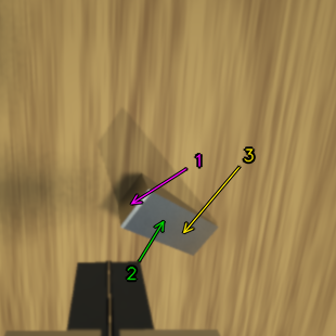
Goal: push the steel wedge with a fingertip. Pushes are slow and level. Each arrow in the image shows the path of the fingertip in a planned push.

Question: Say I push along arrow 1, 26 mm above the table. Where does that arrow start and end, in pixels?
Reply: From (186, 168) to (132, 203)

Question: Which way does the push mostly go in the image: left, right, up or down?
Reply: left

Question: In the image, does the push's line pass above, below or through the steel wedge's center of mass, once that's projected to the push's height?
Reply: Above it

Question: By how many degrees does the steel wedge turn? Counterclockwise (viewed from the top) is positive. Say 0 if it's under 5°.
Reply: 35
